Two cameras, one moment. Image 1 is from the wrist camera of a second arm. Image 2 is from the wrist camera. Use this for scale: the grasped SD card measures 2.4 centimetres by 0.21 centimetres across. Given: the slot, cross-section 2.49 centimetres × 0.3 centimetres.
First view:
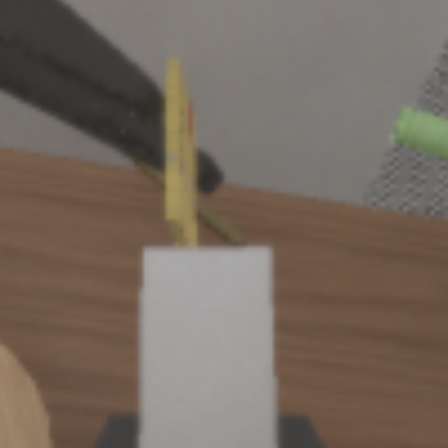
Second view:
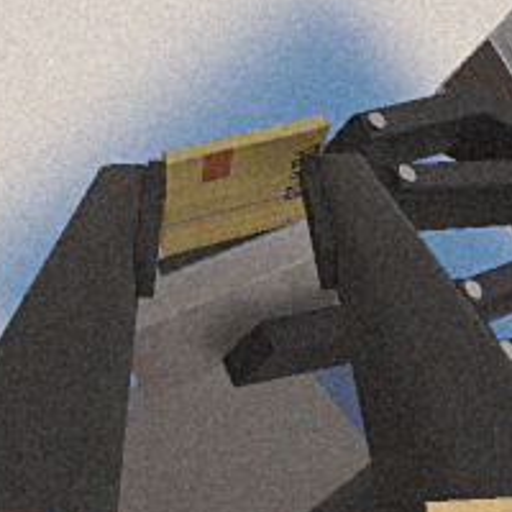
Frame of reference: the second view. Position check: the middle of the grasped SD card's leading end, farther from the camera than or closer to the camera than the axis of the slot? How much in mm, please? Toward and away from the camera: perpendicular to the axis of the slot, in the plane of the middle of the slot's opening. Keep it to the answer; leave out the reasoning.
Closer, 2.9 mm

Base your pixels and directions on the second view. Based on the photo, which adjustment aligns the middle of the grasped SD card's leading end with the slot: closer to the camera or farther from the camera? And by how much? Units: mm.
Farther, 2.9 mm

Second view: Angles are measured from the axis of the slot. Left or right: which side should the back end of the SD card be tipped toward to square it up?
Left

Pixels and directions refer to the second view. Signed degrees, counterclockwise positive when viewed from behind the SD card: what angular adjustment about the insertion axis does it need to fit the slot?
+7

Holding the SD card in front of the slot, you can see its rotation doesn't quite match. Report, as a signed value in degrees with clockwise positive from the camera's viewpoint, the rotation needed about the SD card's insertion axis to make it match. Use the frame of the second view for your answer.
-7 degrees

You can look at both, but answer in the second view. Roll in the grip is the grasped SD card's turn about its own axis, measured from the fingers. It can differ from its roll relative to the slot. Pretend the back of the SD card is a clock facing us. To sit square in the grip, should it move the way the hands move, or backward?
It should move the way the hands move, 15°.

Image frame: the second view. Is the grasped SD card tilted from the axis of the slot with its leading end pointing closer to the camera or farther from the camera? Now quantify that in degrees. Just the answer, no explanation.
Closer, 1 degree
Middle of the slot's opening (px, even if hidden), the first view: (199, 293)
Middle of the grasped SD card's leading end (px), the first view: (182, 243)
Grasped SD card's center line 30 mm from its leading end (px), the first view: (181, 99)
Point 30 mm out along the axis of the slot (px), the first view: (198, 147)
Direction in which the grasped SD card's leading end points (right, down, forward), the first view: [-0.01, 0.96, -0.29]
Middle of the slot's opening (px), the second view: (224, 239)
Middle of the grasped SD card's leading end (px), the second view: (232, 232)
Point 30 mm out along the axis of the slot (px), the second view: (226, 161)
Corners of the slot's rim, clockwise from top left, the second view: (154, 259), (285, 206), (293, 220), (161, 274)
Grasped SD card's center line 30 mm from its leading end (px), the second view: (246, 145)
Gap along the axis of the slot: 9.9 mm
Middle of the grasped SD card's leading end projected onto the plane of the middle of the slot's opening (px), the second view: (231, 255)
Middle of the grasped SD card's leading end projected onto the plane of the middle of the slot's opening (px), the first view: (182, 293)

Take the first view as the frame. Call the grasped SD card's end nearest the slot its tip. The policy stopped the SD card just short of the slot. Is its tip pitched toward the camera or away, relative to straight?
Its tip is pitched away from the camera.

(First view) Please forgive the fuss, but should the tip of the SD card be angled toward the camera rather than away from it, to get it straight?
Yes
